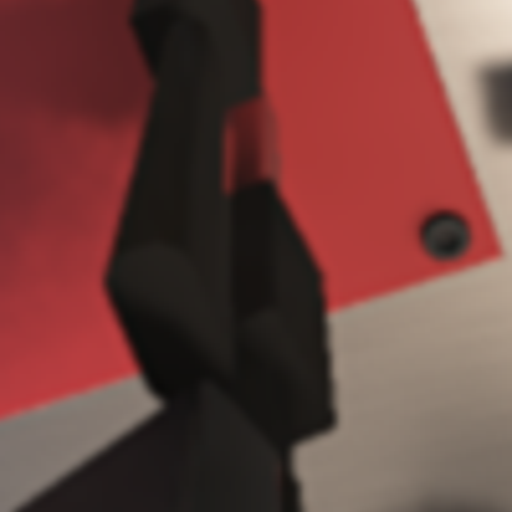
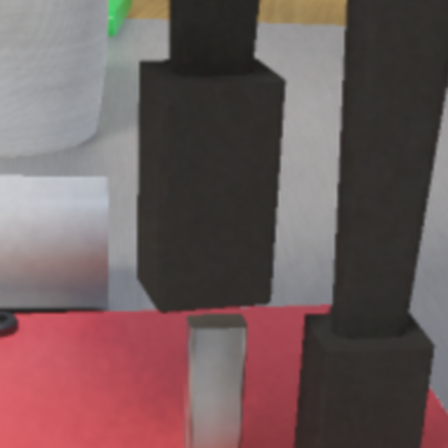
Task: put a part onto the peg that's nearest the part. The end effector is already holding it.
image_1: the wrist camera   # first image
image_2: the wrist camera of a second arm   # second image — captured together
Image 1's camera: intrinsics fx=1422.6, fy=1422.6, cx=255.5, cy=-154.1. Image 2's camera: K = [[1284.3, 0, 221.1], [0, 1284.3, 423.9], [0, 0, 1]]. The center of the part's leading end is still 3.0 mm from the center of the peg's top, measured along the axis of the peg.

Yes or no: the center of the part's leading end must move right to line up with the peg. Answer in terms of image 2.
Yes
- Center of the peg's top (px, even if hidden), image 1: (256, 214)
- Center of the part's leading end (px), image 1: (252, 246)
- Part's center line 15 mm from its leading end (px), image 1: (252, 339)
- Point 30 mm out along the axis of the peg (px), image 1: (256, 412)
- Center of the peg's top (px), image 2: (217, 321)
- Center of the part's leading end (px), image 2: (202, 291)
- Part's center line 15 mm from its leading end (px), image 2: (208, 146)
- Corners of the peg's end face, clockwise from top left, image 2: (185, 314), (242, 312), (249, 327), (191, 329)
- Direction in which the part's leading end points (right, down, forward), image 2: [-0.04, 0.88, 0.48]
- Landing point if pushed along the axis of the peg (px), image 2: (201, 318)
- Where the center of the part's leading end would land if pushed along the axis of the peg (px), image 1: (253, 230)
